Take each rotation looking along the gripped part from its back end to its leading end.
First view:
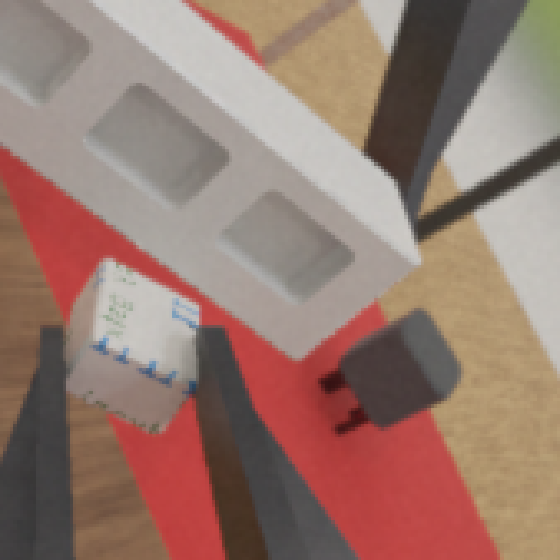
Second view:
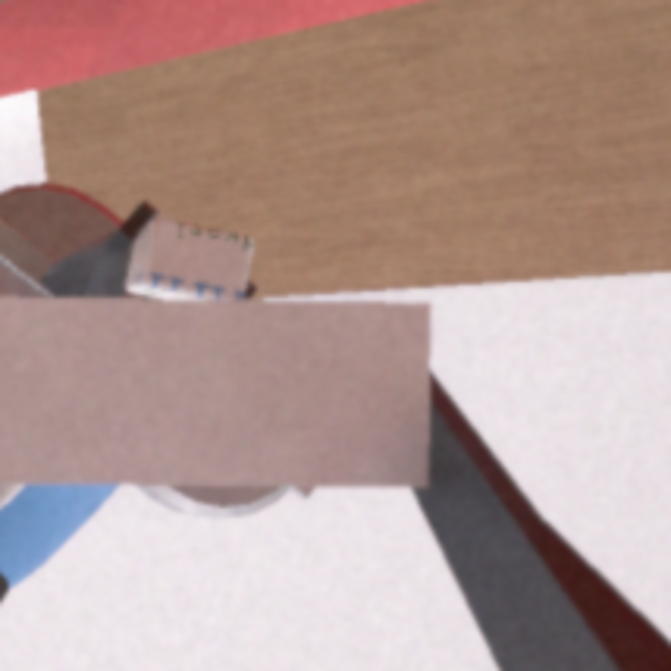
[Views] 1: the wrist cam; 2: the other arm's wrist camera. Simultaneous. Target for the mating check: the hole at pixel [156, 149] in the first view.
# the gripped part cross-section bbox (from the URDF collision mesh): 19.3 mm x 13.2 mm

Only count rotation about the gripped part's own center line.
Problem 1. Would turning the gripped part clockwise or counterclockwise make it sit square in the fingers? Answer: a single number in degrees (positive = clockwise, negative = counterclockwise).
-27
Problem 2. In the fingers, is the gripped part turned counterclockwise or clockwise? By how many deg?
Clockwise, 27°
